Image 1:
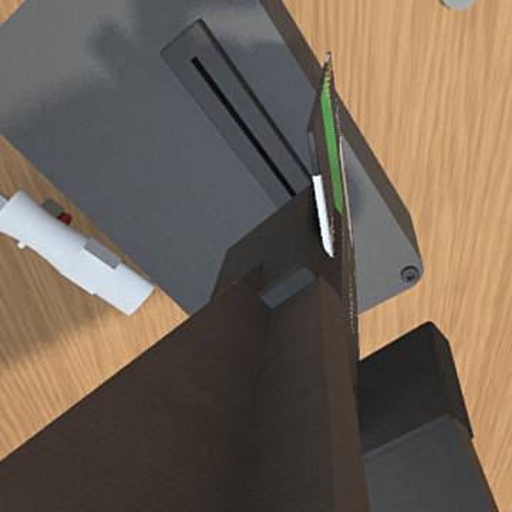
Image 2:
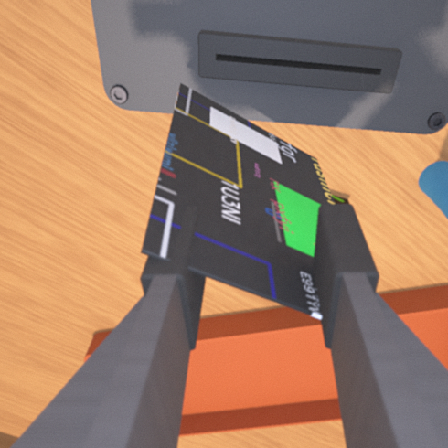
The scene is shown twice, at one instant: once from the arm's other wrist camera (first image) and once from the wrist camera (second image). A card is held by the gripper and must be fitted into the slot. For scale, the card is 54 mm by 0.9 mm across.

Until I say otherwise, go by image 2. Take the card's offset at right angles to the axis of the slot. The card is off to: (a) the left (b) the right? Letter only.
a

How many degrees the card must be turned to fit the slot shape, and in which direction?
26° counterclockwise

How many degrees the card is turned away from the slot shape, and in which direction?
26° clockwise

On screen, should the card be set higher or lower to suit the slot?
higher

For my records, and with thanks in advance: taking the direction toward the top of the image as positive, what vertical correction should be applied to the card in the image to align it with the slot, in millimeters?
+17.4 mm

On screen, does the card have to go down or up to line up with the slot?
Up

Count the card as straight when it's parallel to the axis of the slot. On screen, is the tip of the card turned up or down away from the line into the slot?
up

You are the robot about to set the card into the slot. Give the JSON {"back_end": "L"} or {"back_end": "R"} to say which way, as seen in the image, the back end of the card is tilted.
{"back_end": "R"}

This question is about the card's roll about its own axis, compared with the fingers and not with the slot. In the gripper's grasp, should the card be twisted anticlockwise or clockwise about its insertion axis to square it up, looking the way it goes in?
Anticlockwise

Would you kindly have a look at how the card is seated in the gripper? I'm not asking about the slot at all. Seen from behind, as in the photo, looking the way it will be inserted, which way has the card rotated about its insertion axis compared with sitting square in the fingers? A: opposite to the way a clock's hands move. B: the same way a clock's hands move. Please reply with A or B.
B

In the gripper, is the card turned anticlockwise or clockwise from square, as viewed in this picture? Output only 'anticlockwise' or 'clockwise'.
clockwise
